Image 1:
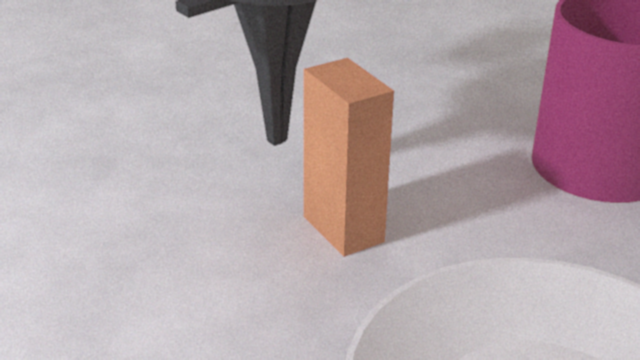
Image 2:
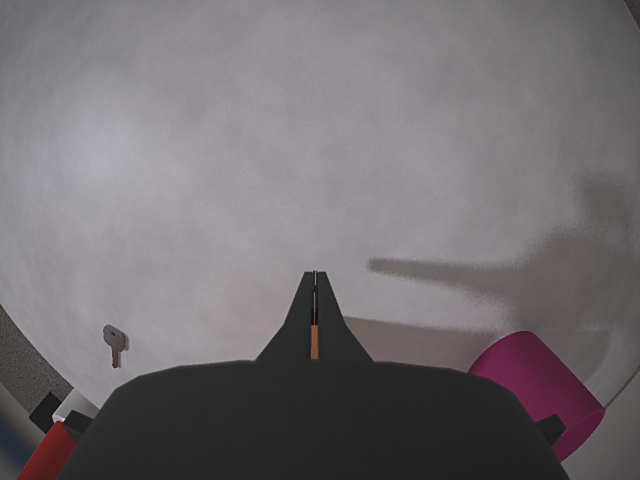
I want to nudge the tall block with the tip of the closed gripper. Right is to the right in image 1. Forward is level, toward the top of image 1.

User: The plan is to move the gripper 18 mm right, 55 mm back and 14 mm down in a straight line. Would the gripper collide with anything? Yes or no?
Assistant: Yes
